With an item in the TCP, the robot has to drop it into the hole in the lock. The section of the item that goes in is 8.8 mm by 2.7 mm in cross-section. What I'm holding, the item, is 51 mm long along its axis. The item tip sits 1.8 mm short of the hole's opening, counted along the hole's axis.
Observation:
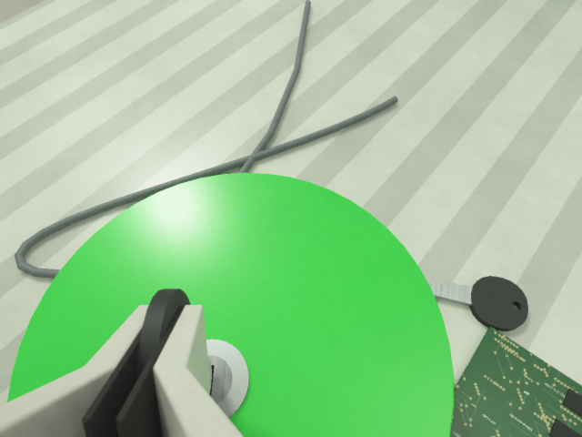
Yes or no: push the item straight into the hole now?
Yes. It's lined up and straight, so push it straight in.
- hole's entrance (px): [208, 380]
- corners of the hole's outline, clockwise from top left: [204, 365], [214, 365], [211, 396], [201, 396]
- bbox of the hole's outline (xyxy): [201, 365, 214, 396]
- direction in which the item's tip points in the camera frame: [0.03, 0.52, 0.85]
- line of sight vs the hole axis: 16°
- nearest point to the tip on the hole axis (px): [206, 379]
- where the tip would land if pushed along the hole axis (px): [208, 380]
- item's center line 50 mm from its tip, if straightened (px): [153, 332]
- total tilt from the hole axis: 0°
